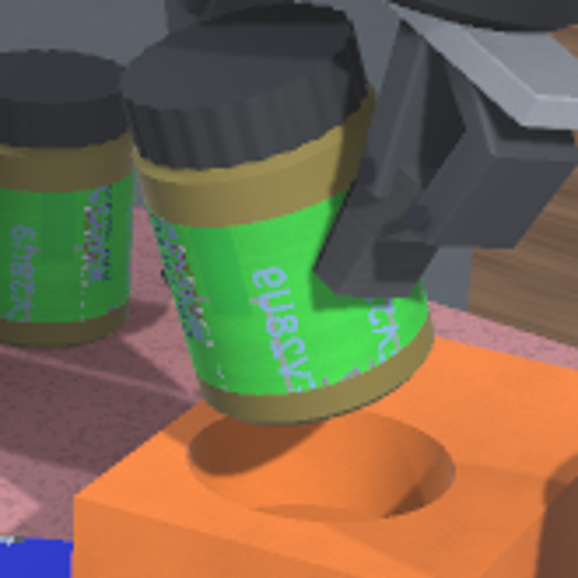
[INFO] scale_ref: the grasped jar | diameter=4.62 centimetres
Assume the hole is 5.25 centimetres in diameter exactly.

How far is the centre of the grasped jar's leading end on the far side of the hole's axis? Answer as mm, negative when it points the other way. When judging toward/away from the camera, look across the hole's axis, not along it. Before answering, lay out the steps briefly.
Lower end at [318, 367], hole at [320, 461]
Gap along the axis ≈ 20.0 mm
Pushed straight in, it lands at [312, 461]
Its miss has a component of 0.7 px towards the camera
Scale that way ≈ 2.21 px/mm
Offset = 0.7 / 2.21 = 0.3 mm
So: -0.3

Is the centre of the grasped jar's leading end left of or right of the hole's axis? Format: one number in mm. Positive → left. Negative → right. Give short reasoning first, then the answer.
Lower end at [318, 367], hole at [320, 461]
Gap along the axis ≈ 20.0 mm
Pushed straight in, it lands at [312, 461]
Its miss has a component of 8.3 px left
Scale that way ≈ 5.14 px/mm
Offset = 8.3 / 5.14 = 1.6 mm
So: 1.6

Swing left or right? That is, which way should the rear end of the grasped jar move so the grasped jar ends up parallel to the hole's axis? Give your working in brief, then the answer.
Lower end at [318, 367]
50 mm back along its center line: [256, 134]
If it were straight, that would be at [336, 118]
The difference has a component of 78.3 px left
At about 5.45 px/mm, that's 78.3 / 5.45 = 14.4 mm
Its rear end leans asin(14.4 / 50) = 17° that way, so its lower end points right
So: right

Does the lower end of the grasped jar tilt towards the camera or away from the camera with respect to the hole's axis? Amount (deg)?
away, 6°
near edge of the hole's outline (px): [316, 521]
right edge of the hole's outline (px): [455, 470]
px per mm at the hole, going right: 5.1
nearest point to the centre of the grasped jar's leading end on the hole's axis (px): [327, 367]
